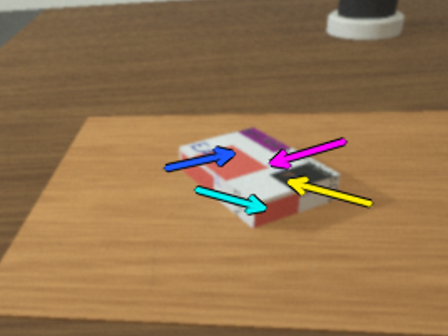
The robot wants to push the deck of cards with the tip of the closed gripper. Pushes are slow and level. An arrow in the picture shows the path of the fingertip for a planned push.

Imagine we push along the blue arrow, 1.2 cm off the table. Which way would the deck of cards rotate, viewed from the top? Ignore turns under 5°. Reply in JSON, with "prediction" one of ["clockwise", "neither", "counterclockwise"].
{"prediction": "clockwise"}
